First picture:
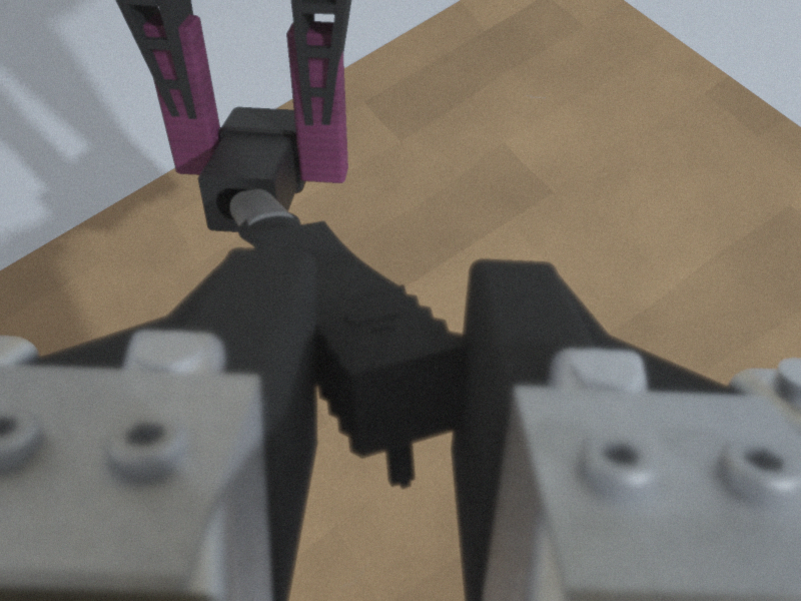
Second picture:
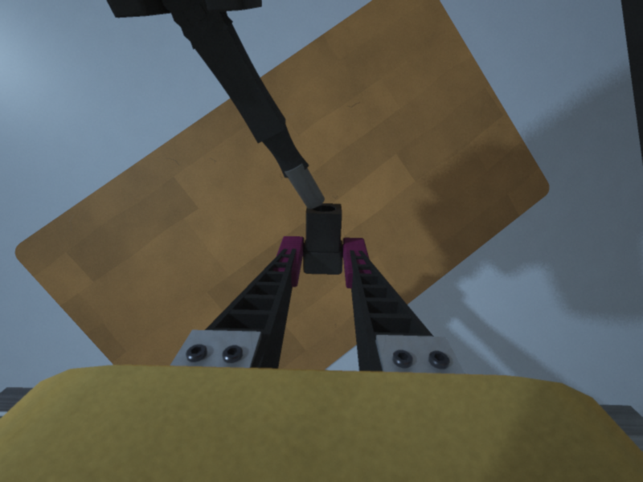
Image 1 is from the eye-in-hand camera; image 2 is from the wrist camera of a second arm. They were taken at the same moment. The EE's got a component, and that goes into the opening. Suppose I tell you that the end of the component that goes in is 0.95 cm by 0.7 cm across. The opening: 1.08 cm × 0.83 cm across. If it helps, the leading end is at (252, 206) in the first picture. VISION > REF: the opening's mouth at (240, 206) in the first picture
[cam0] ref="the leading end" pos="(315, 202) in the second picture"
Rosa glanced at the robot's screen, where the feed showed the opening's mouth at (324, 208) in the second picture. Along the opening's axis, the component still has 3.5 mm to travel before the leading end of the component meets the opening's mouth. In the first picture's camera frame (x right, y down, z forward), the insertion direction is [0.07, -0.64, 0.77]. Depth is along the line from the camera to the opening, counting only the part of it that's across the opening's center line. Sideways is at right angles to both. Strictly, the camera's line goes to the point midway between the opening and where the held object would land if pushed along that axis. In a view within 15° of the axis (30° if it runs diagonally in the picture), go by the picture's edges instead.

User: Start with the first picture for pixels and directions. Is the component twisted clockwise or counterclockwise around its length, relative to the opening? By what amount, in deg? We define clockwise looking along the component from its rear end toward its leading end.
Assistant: counterclockwise, 3 degrees
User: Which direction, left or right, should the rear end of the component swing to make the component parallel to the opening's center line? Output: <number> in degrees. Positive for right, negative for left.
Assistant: -14
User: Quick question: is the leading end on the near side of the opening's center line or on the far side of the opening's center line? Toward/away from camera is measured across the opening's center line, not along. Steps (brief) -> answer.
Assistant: The first picture: leading end at (252, 206), opening at (240, 206)
The second picture: leading end at (315, 202), opening at (324, 208)
Let g be the gap along the axis, d the offset away from the first picture's camera, and s the offset to the right in the first picture
s ≈ 2.3 mm
In the first picture it looks -1.1 mm out along the axis: 0.59 g + 0.8 d - 0.01 s = -1.1
In the second picture it looks 2.5 mm out along the axis: 0.94 g + 0.31 d + 0.16 s = 2.5
Solving: g = 3.6 mm, d = -4.0 mm
So: near side
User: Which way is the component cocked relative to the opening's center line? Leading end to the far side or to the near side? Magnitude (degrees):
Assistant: far side, 29 degrees
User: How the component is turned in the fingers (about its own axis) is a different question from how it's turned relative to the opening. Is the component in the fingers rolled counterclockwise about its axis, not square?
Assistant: yes
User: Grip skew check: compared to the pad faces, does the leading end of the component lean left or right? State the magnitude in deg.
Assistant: left, 22 degrees
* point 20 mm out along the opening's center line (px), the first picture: (213, 260)
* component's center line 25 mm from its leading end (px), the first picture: (276, 235)
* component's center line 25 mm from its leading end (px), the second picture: (289, 159)
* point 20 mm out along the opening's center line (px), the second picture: (324, 166)
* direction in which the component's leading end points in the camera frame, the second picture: [0.42, 0.63, 0.65]
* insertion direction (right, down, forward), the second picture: [-0.02, 0.89, 0.45]
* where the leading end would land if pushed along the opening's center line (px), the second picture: (315, 209)
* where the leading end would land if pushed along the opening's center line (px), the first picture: (256, 197)
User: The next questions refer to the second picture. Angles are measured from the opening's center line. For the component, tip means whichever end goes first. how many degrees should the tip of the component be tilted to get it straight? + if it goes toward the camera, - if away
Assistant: +19°
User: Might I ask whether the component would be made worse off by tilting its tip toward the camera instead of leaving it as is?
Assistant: No
